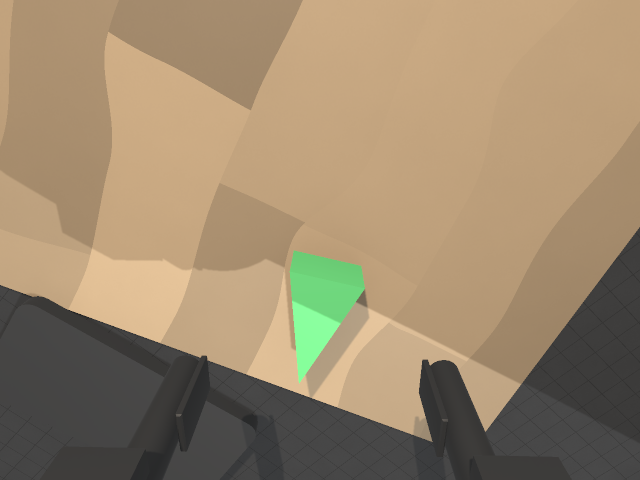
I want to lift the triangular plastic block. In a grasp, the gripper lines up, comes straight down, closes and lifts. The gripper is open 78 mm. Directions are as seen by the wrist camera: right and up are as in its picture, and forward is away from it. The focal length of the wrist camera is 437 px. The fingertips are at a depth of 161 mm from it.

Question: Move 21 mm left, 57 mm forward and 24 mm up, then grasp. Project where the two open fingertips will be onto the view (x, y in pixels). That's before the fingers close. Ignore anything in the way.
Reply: (195, 290) and (351, 292)

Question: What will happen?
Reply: A finger hits the triangular plastic block on the way in.

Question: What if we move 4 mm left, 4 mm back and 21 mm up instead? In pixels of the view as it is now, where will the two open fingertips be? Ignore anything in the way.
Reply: (196, 317) and (412, 320)

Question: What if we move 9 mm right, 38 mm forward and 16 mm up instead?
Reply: (248, 312) and (420, 314)

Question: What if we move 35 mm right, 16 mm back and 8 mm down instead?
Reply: (302, 409) and (537, 414)

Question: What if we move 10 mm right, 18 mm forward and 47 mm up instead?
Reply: (245, 245) and (435, 247)
